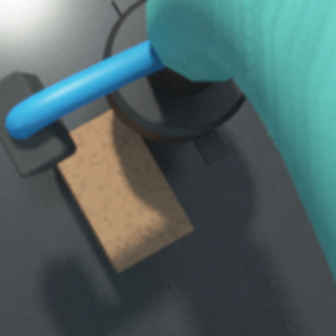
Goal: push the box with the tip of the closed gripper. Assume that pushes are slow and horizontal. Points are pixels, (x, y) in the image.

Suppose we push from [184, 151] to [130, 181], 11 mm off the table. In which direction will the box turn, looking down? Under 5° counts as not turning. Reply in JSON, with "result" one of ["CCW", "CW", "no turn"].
{"result": "no turn"}
